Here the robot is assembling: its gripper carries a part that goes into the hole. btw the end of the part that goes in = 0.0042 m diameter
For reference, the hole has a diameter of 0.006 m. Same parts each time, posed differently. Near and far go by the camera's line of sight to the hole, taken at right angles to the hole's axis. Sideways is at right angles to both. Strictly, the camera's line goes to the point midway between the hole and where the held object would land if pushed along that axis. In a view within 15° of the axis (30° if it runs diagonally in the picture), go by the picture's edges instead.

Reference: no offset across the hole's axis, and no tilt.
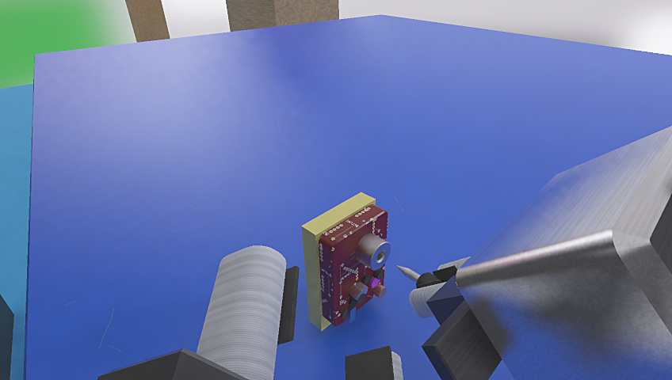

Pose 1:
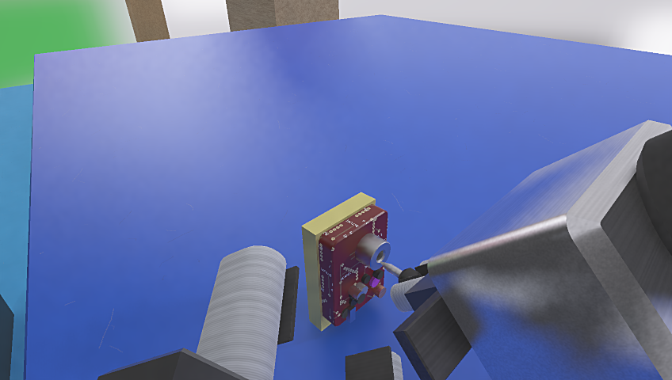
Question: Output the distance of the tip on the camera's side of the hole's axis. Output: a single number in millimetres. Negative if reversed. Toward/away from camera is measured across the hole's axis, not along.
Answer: 2.2
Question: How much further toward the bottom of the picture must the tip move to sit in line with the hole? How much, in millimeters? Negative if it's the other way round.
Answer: -2.7

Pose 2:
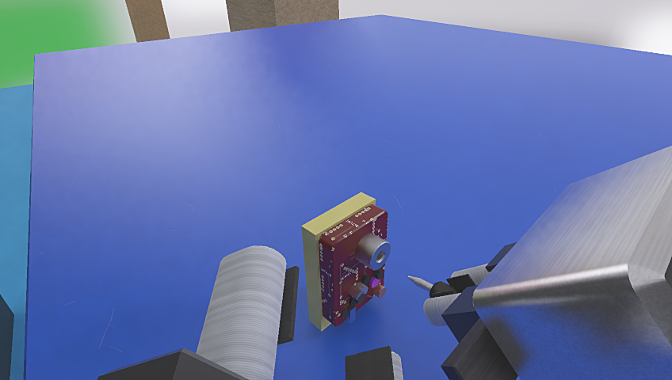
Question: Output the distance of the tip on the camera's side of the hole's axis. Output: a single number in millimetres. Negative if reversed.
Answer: -6.8
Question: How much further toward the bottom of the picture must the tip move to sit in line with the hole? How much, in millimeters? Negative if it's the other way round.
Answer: -1.7

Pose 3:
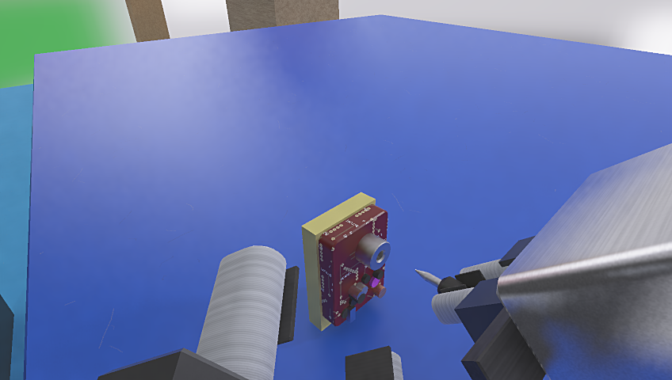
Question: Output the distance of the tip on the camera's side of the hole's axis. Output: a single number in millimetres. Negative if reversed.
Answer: 2.7
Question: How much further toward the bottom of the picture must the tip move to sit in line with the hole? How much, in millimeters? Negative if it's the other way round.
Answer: 3.0

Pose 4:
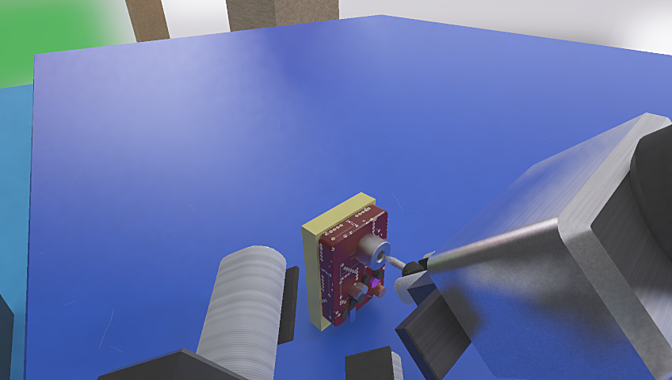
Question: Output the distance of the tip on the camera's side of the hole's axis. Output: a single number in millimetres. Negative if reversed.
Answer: -1.0
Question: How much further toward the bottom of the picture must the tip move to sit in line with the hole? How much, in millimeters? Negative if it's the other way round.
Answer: 1.1

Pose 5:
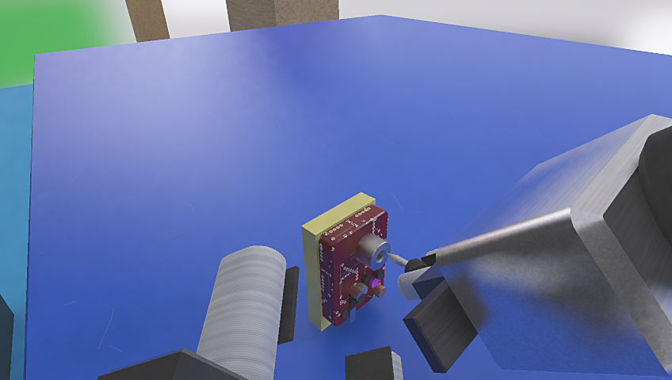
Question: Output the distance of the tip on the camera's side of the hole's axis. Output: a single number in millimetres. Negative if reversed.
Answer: -2.5
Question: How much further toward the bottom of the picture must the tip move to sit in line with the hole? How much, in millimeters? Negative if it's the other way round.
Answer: 2.8

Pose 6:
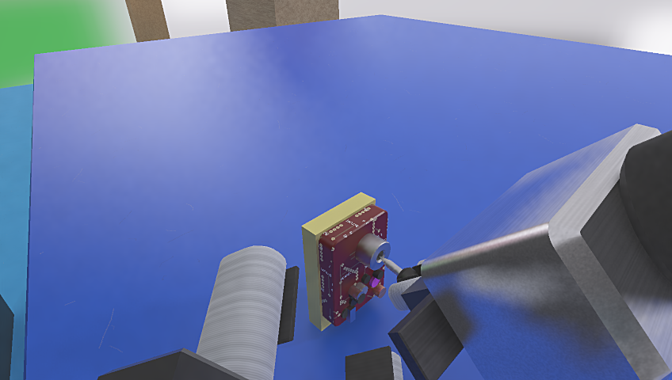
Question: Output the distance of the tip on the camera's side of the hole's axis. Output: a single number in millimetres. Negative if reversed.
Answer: 1.4
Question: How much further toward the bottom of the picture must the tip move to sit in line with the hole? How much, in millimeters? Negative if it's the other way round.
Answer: -0.4

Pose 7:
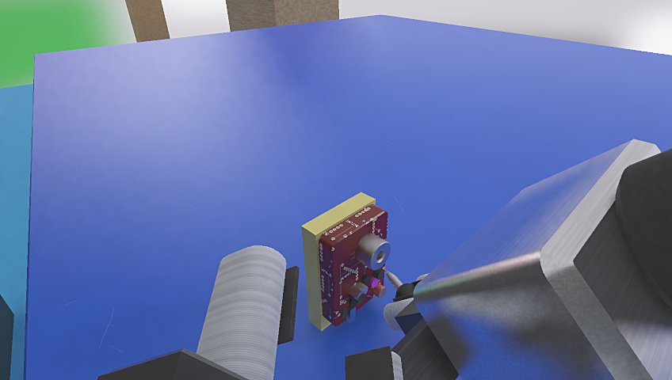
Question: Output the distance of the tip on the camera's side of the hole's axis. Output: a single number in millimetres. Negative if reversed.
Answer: -3.6
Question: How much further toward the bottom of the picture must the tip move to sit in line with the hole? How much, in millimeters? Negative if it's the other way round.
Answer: -5.0
